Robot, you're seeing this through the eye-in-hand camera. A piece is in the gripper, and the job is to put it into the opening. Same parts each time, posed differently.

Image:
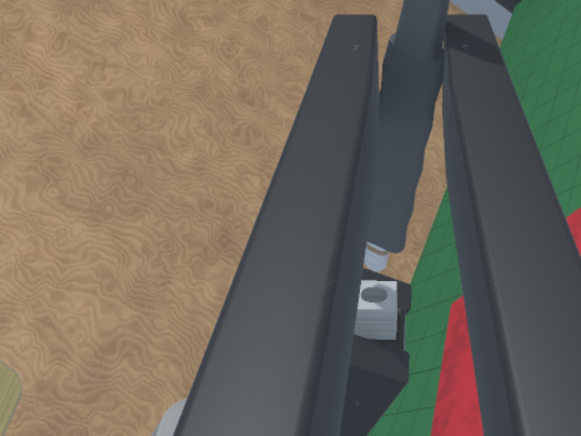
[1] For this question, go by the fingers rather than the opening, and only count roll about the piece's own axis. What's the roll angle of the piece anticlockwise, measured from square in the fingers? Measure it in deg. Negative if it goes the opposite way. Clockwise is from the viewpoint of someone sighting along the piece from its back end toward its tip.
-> -25
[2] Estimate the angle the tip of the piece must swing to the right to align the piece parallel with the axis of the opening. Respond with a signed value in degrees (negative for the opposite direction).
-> 9
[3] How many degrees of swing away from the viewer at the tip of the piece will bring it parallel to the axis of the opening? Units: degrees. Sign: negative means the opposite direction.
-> -2
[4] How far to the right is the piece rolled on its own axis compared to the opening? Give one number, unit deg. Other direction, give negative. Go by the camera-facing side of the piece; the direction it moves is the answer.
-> -23
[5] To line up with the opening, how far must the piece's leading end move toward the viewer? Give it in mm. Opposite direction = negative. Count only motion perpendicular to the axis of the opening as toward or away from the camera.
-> 3
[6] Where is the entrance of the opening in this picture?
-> (374, 294)
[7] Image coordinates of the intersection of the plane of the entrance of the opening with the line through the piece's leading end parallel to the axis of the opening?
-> (374, 283)
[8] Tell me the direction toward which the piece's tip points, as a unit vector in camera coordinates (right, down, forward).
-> [-0.16, 0.79, 0.59]

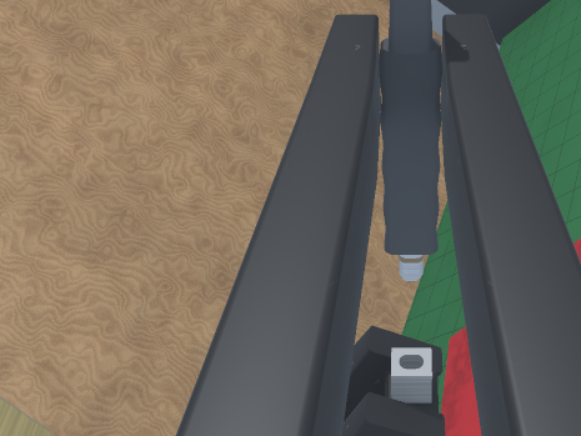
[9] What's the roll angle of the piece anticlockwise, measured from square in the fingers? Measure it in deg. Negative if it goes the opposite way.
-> 0
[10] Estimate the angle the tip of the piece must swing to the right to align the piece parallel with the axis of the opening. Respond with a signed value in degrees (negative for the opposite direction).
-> 0
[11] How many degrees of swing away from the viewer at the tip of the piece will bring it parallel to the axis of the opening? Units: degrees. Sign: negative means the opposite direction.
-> 0
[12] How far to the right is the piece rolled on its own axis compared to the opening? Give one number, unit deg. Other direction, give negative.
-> 0
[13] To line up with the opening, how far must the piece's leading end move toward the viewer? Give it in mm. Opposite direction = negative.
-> 0
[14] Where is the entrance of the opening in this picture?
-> (411, 361)
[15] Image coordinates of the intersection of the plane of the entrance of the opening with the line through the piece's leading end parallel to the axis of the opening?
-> (411, 361)
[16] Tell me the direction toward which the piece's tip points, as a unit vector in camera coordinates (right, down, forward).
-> [0.00, 0.83, 0.56]

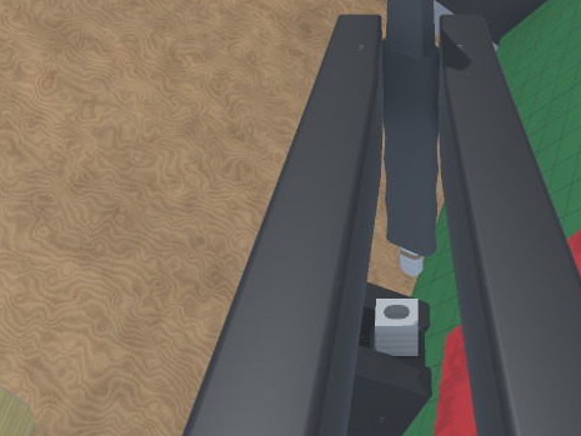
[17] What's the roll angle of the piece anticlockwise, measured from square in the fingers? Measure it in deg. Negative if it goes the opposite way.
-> -29
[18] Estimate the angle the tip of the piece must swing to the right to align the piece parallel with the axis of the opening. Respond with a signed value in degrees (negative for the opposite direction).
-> 0
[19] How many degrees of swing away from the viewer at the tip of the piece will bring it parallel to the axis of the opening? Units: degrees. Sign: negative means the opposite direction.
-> -3
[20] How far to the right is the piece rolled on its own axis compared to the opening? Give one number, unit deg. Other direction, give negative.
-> -29
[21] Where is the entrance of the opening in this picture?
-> (396, 311)
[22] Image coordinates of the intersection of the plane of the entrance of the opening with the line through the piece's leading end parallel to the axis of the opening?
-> (411, 311)
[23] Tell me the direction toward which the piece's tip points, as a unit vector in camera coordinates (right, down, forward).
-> [0.00, 0.81, 0.59]

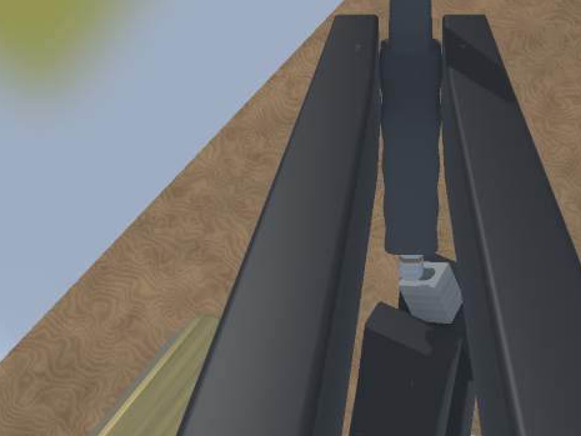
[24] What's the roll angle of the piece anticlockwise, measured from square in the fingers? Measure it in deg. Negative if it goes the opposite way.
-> -1
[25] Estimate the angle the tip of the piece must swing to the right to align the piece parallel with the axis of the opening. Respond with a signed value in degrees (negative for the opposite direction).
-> 16
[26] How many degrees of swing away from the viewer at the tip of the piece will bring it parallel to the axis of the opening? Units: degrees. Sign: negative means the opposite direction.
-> -16
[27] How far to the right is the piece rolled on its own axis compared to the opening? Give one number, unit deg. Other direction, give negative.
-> 24
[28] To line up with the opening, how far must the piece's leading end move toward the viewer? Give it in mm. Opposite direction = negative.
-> -3
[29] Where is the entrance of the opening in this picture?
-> (423, 273)
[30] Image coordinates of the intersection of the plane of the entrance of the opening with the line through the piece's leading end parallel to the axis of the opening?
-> (415, 286)
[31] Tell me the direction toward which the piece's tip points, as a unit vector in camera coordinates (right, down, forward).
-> [0.00, 0.83, 0.56]

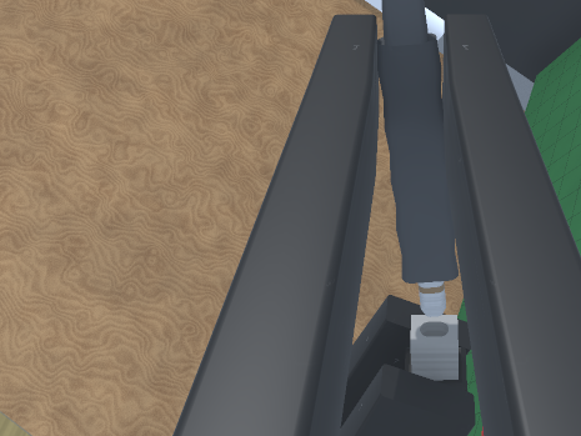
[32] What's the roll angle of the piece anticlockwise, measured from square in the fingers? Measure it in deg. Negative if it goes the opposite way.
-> -1
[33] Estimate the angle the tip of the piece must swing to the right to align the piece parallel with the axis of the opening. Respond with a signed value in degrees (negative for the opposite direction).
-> -3
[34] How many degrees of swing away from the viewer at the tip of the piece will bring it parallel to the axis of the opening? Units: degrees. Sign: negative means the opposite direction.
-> 7
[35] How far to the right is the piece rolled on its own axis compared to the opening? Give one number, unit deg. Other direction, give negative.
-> 2
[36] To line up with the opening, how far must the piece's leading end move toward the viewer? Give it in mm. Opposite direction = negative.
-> 1
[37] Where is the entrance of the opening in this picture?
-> (434, 329)
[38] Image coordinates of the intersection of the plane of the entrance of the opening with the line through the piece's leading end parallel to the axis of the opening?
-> (434, 324)
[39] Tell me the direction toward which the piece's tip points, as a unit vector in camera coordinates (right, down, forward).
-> [0.09, 0.92, 0.38]

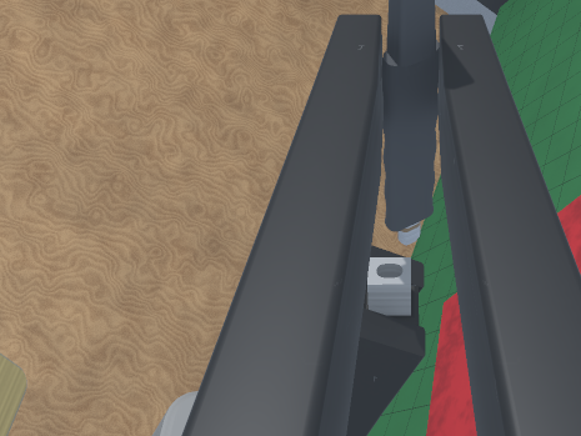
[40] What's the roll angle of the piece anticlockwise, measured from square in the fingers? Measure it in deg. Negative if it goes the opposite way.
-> 30
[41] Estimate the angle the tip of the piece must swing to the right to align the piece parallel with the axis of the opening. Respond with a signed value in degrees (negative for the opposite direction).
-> 0
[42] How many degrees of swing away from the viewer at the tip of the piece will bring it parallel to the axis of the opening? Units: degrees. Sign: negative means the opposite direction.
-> -10
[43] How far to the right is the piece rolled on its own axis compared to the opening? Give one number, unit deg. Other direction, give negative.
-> 30
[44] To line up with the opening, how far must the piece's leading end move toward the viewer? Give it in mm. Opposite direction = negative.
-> 6
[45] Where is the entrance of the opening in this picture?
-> (389, 270)
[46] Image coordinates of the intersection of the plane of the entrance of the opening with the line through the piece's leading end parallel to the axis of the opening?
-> (409, 248)
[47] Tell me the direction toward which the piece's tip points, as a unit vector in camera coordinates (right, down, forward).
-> [-0.01, 0.70, 0.71]

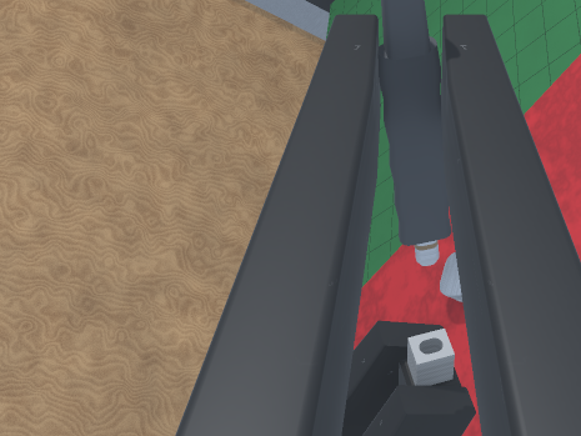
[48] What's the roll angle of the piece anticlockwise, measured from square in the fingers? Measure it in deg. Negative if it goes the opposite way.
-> 11
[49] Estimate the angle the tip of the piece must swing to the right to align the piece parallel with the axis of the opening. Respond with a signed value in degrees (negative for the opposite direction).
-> -5
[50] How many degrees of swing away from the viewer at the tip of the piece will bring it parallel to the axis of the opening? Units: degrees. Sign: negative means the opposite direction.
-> -2
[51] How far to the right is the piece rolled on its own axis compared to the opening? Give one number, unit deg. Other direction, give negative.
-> -6
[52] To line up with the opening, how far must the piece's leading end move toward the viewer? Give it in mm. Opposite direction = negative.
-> 0
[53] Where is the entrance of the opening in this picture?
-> (431, 346)
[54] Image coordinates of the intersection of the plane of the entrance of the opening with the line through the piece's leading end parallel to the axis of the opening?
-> (424, 345)
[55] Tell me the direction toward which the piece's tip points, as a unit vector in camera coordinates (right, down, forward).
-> [0.07, 0.78, 0.63]

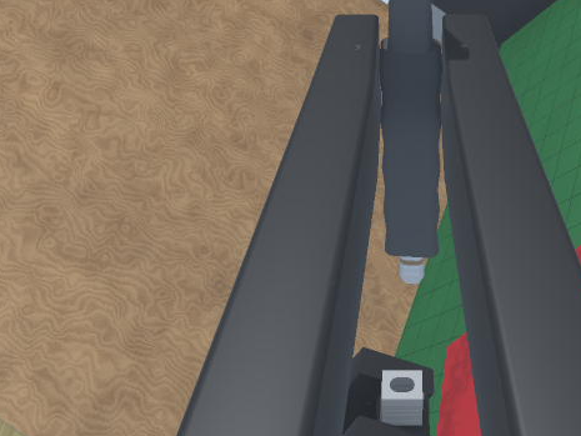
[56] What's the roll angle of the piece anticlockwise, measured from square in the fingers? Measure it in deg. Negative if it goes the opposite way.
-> -5
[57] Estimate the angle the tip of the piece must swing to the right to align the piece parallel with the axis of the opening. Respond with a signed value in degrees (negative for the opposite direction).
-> 0
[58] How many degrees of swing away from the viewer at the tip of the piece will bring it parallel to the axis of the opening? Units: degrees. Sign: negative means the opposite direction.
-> 1
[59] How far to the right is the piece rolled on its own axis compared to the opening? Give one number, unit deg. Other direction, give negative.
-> -5
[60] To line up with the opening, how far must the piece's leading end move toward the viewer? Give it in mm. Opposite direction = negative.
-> 2
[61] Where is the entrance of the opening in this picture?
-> (402, 384)
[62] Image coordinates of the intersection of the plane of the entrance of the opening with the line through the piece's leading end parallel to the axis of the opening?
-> (412, 375)
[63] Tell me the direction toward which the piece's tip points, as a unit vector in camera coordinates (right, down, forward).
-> [0.00, 0.83, 0.55]
